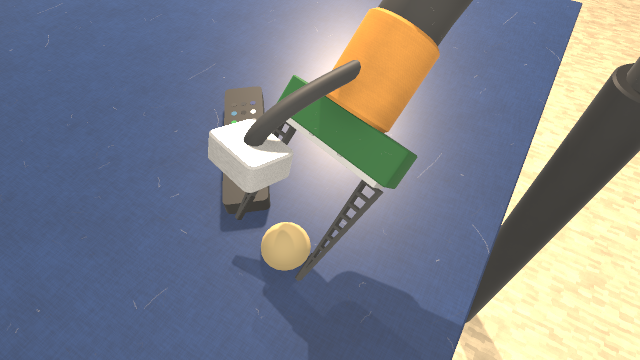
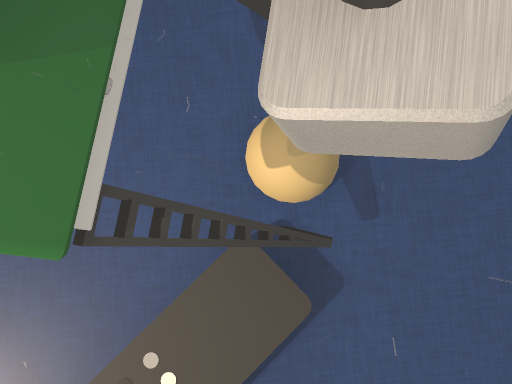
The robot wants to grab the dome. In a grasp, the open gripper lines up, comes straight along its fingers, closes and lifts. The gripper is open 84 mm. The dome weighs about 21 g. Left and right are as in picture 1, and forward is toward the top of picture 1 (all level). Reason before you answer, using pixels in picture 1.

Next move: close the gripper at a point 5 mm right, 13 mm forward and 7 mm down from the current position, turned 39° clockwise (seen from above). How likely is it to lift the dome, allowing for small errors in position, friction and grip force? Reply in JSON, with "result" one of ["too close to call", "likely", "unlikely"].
Open fingertips: [273, 202] and [274, 278]
Their height above the table: 21 mm
Way in: clear.
The fingers overlap it by 11 mm from their tips.
They meet a corner or a slope.
That's too steep for friction to hold.
Answer: {"result": "unlikely"}
